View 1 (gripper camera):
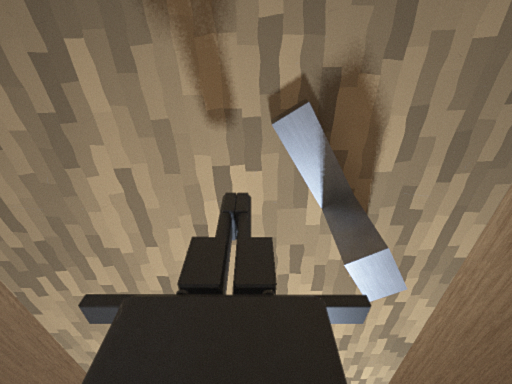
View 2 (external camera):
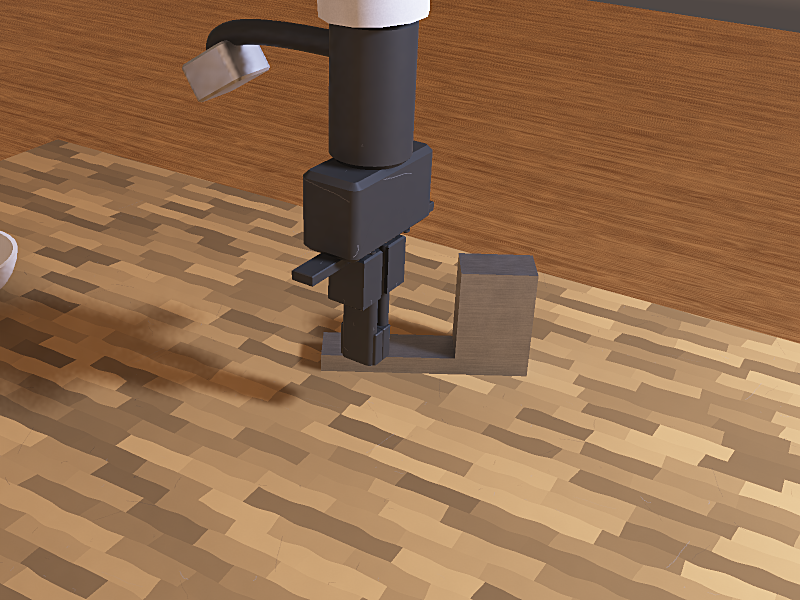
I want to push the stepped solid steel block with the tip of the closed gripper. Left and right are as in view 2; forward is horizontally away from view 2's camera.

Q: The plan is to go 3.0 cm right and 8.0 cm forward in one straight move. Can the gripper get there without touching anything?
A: Yes
